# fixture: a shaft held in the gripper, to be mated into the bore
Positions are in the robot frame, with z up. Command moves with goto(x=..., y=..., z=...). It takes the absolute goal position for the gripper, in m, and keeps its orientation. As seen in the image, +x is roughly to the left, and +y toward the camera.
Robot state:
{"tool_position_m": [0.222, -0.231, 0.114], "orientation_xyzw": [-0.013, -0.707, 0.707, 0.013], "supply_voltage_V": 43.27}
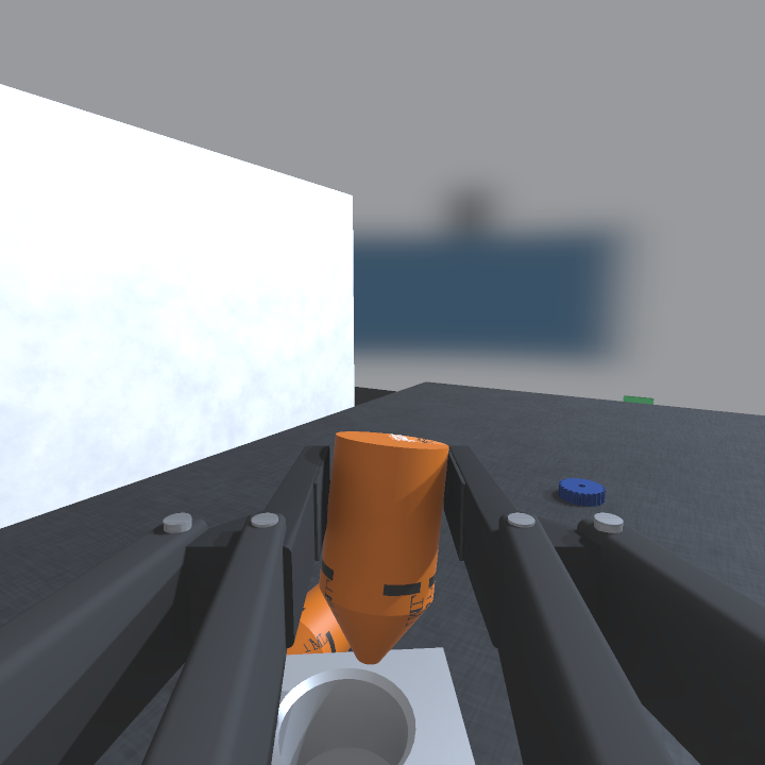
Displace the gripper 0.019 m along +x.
goto(x=0.241, y=-0.231, z=0.114)
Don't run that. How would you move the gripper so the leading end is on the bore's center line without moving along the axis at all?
goto(x=0.229, y=-0.227, z=0.114)
